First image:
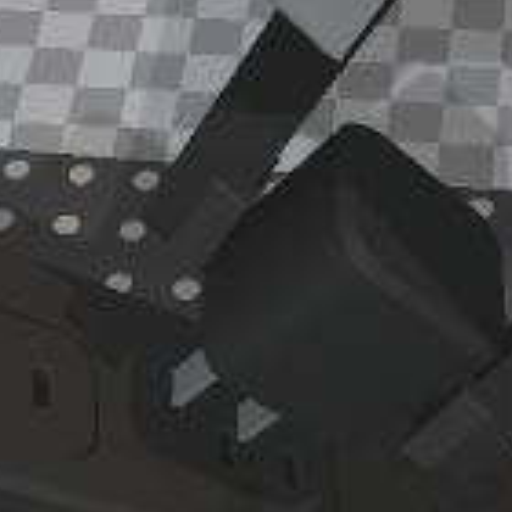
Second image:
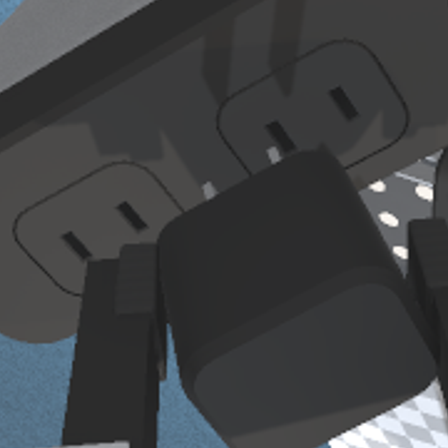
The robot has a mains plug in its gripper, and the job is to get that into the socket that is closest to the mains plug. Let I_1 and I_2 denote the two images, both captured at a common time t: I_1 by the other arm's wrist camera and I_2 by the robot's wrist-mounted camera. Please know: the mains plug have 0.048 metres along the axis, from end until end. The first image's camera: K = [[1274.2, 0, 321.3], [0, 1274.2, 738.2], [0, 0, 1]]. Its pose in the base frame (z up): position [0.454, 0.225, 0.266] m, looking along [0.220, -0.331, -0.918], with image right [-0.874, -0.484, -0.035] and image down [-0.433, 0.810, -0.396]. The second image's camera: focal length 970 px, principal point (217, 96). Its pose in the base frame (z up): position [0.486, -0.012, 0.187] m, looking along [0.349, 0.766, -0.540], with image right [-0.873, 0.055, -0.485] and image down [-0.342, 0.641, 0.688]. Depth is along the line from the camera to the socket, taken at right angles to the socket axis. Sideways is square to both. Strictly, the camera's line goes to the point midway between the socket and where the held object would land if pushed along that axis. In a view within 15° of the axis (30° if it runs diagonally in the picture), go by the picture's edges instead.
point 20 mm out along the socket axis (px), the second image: (325, 188)
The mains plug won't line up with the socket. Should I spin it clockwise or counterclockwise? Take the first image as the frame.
Spin it 5° counterclockwise.
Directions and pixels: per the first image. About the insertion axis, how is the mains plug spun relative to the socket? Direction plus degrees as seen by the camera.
CW 5°
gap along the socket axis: 6.7 mm
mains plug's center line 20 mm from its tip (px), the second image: (271, 248)
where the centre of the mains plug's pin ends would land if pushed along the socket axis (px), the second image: (244, 155)
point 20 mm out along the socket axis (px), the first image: (328, 388)
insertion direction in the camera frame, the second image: [-0.02, -0.51, 0.86]
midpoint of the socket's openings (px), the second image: (312, 121)
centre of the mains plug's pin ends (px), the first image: (208, 408)
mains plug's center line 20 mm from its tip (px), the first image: (292, 344)
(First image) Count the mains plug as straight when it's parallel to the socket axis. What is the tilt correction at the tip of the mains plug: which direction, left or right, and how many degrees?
Right, 9°
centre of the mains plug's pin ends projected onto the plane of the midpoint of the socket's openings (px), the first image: (187, 431)
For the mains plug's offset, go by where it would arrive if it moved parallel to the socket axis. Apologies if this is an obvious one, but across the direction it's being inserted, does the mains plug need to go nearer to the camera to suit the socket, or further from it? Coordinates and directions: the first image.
further
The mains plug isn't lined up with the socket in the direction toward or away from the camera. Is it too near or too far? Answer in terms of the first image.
Too near
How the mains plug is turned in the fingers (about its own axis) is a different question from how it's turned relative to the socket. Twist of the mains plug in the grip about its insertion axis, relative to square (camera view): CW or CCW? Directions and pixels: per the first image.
CCW
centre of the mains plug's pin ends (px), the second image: (246, 177)
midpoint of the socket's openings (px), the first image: (261, 457)
